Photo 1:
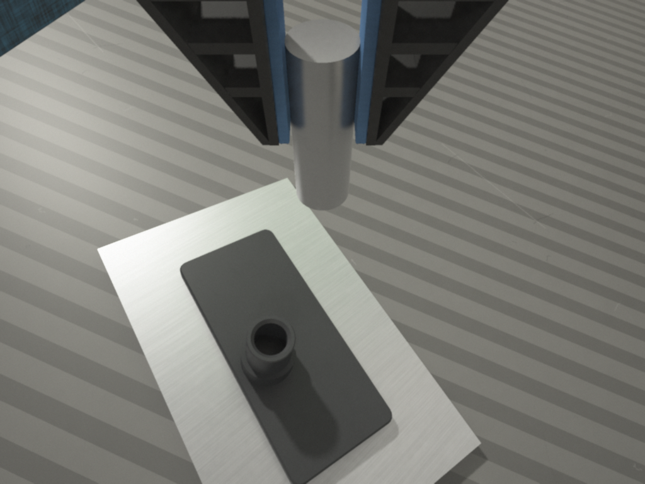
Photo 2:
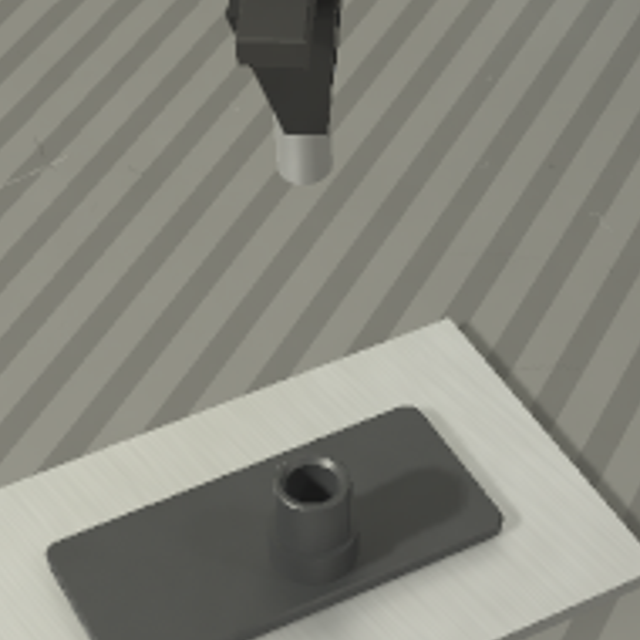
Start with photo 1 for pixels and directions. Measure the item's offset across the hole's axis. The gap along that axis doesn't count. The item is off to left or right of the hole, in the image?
Right

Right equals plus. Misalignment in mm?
5 mm

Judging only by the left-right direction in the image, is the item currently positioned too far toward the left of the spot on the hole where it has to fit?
No

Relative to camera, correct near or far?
Near

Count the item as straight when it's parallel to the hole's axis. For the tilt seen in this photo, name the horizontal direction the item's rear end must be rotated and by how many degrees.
Right, 9.3°
